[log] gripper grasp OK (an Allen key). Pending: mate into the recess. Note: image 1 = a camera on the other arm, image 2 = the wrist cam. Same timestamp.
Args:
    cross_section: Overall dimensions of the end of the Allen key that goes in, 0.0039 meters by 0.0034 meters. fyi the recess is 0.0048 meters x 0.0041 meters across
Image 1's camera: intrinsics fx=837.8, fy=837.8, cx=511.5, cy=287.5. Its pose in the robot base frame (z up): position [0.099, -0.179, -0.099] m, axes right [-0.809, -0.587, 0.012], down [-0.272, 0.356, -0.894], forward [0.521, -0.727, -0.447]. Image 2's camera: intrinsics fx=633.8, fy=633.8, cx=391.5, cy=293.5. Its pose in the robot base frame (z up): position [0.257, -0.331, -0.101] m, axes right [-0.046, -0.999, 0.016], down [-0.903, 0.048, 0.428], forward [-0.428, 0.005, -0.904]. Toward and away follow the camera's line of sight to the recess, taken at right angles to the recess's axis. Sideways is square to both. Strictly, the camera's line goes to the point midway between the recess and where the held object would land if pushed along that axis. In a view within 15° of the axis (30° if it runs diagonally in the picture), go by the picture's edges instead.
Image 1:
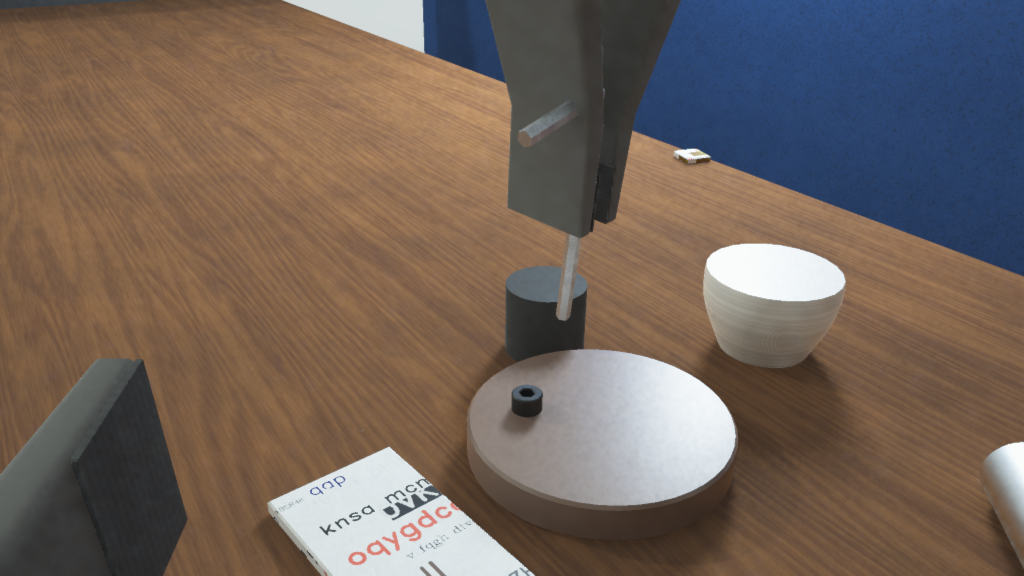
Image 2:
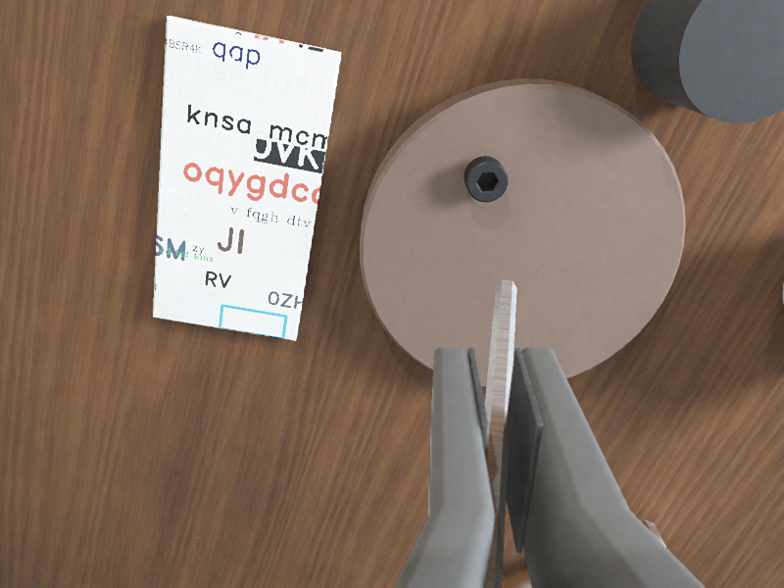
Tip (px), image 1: (562, 316)
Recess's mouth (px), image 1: (527, 392)
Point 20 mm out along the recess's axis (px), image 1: (528, 334)
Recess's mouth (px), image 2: (487, 182)
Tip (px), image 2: (506, 286)
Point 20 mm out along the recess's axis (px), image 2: (503, 210)
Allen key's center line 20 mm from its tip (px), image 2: (501, 358)
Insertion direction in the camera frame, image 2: [-0.02, -0.43, 0.90]
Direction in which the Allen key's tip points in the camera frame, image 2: [0.18, -0.60, 0.78]
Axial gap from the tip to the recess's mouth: 30.3 mm
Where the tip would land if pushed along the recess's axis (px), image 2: (483, 232)
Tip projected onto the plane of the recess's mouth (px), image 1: (558, 407)
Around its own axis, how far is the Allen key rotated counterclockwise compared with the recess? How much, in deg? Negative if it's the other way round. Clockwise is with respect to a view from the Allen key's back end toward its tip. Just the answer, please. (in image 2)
-3
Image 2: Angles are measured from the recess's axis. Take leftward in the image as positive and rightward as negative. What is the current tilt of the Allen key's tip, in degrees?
-16°
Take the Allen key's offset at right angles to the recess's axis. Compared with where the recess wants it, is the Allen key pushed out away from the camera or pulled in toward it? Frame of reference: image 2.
Pushed out
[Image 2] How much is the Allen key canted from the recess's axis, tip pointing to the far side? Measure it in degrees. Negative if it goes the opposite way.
-6
